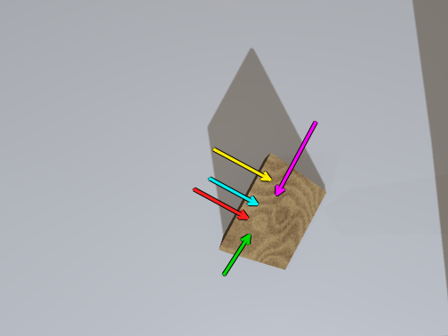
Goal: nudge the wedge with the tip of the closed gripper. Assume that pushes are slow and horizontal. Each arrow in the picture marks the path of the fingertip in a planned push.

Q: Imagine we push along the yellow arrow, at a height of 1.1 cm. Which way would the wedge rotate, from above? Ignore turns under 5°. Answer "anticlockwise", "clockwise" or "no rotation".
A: clockwise
